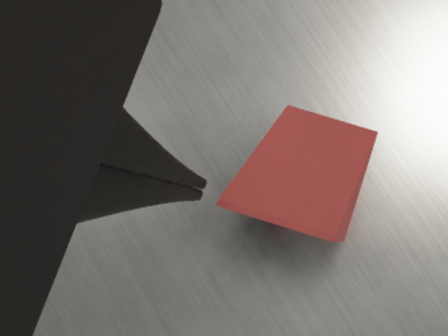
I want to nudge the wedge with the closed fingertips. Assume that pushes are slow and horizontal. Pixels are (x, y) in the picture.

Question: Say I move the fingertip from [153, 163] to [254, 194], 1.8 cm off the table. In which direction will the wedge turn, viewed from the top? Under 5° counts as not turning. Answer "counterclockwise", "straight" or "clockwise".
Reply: counterclockwise
